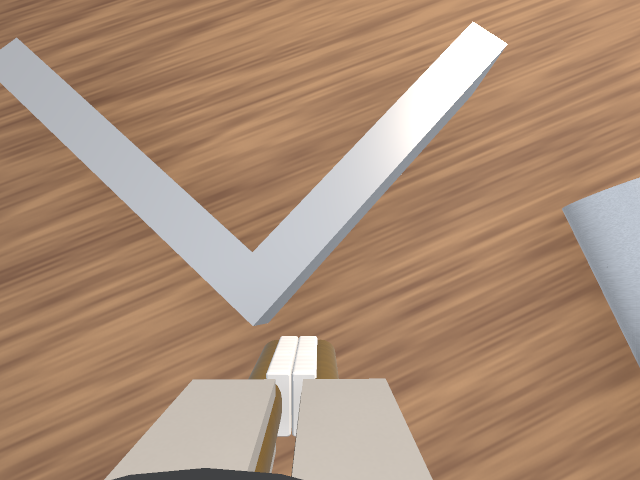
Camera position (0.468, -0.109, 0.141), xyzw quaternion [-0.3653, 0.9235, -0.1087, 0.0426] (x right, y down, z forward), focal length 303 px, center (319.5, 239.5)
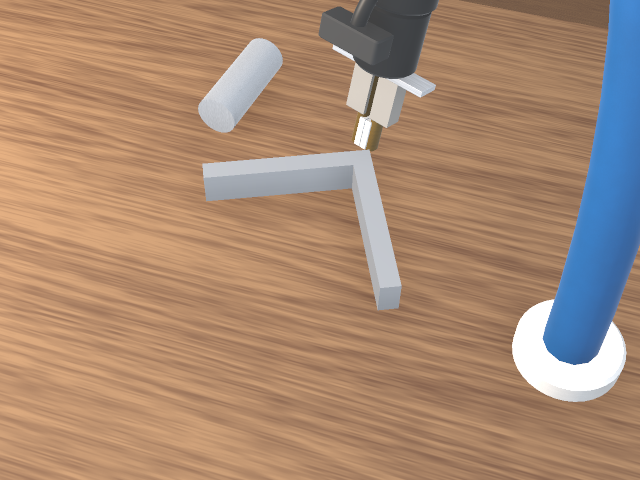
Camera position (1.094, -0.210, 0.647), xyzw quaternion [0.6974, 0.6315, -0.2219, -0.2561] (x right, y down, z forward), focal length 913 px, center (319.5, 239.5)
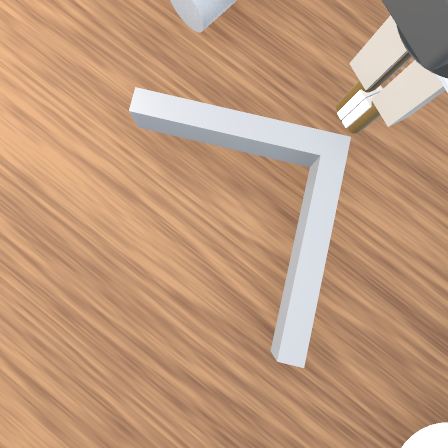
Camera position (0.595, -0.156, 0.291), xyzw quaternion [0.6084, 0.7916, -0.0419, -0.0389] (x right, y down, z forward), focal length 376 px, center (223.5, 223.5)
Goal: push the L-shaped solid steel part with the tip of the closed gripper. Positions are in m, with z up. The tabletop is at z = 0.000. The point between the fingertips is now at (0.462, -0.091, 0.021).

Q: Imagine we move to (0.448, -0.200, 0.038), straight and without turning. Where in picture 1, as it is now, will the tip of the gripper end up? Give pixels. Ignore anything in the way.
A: (524, 166)

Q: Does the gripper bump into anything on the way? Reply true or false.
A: false
